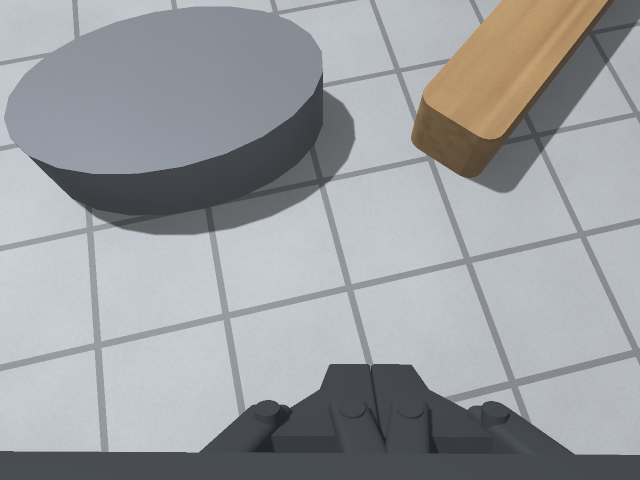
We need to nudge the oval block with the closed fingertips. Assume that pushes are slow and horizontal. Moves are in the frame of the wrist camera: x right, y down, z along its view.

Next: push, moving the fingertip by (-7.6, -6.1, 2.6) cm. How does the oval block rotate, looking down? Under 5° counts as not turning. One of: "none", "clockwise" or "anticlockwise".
clockwise
